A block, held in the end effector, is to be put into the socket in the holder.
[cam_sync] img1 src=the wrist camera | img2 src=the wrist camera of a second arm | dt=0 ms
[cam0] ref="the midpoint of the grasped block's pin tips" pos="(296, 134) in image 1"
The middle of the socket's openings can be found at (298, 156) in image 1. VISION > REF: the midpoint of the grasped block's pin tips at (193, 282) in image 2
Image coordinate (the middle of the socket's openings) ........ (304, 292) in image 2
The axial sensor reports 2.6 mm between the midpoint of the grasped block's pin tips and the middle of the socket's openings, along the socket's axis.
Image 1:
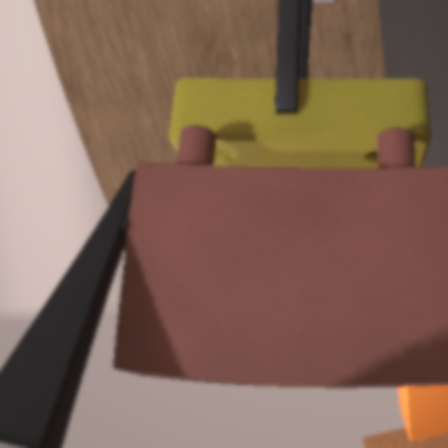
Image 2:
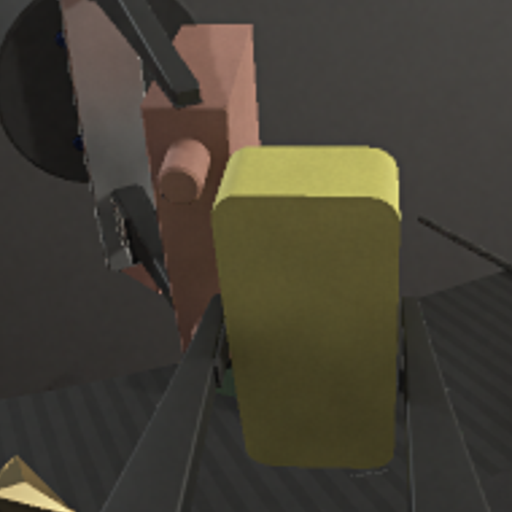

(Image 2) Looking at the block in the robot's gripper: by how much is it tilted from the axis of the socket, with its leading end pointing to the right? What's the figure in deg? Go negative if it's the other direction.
2.6
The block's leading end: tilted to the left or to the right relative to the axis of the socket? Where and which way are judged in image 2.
right
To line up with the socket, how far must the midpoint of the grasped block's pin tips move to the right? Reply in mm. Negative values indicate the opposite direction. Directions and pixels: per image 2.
20.6
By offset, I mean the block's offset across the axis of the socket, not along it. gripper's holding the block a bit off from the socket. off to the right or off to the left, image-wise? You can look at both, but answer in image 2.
to the left
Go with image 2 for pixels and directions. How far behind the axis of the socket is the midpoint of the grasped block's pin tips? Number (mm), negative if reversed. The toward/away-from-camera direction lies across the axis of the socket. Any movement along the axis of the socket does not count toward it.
6.2
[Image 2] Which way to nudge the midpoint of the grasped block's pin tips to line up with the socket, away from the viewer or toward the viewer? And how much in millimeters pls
toward, 6.2 mm
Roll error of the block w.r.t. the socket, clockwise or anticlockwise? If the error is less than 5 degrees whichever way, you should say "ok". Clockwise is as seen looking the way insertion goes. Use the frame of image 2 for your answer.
ok
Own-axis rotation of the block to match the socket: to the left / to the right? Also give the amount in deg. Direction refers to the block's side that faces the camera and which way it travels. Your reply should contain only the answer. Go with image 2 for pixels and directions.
0.0 degrees
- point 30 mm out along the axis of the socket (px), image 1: (296, 274)
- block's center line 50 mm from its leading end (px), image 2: (225, 152)
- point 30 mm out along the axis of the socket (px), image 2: (315, 203)
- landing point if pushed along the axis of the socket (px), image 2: (190, 291)
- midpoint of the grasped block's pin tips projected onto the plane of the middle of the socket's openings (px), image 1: (296, 123)
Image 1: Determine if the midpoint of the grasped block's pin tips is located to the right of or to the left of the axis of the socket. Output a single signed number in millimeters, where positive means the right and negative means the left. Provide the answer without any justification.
-0.7
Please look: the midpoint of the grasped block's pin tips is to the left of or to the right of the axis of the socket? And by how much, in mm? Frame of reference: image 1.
left, 0.7 mm
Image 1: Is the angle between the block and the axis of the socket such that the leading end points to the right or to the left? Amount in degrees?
right, 0.5 degrees
